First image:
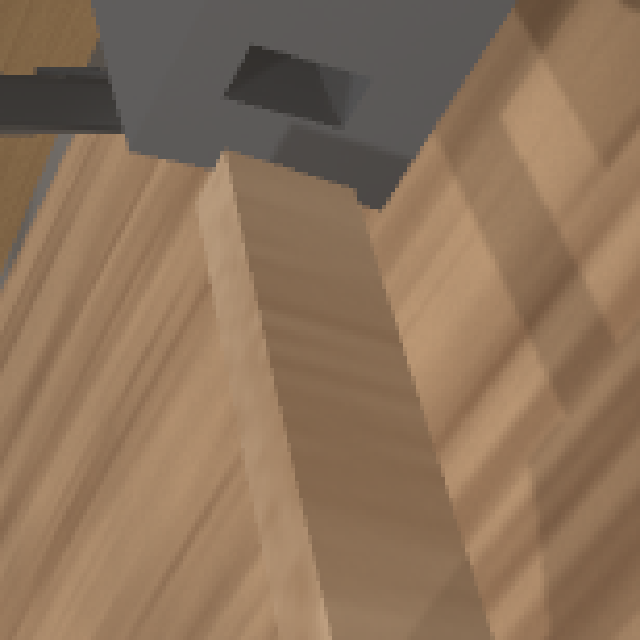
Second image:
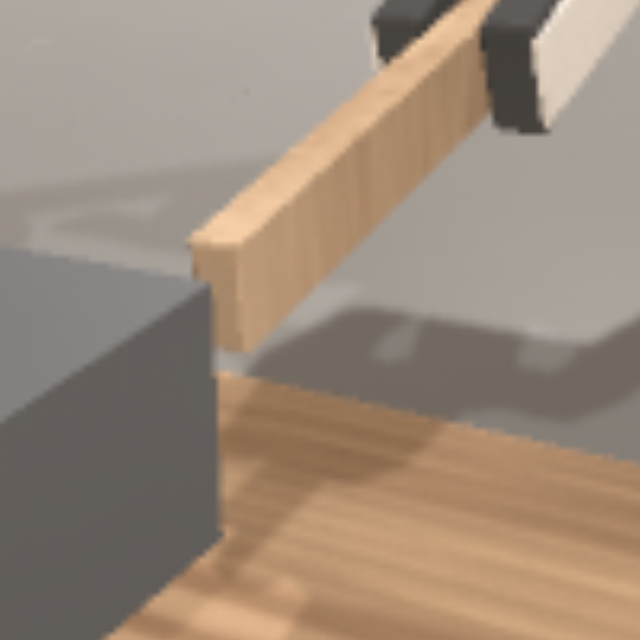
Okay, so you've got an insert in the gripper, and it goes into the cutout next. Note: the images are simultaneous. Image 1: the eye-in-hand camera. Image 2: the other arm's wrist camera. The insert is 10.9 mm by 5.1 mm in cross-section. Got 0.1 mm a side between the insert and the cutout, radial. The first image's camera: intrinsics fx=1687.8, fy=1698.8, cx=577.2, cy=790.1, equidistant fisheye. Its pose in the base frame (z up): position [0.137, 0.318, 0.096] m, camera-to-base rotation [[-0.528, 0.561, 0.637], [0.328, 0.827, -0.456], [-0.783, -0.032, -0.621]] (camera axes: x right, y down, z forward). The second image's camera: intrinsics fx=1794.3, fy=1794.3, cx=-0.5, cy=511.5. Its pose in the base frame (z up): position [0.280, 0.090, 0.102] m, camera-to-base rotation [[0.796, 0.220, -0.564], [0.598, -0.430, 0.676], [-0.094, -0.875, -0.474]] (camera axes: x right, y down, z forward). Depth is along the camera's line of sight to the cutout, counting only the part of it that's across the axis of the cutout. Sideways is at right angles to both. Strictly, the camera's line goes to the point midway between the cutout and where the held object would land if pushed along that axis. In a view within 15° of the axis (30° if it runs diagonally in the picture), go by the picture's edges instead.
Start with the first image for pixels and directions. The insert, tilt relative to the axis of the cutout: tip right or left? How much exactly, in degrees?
3° right
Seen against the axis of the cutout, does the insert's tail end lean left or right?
Left
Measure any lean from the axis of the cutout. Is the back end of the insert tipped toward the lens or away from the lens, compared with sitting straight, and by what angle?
Toward the lens, 5°
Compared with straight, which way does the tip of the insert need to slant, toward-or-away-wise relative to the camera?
Toward the camera
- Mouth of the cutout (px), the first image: (298, 87)
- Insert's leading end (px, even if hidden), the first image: (275, 192)
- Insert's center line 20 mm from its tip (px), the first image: (316, 359)
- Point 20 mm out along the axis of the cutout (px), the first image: (359, 242)
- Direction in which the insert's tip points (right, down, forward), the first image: [-0.26, -0.80, 0.54]
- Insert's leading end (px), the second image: (217, 298)
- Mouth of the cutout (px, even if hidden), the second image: (122, 382)
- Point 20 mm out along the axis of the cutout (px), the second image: (238, 301)
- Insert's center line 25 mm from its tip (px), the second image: (339, 185)
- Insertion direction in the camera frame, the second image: [-0.60, 0.43, -0.68]
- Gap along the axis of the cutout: 12 mm
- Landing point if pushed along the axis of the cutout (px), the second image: (144, 348)
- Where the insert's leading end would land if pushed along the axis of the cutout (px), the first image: (243, 102)
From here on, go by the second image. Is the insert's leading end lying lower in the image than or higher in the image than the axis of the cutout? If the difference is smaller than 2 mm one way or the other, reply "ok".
ok
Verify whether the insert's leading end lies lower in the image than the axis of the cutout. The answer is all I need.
No
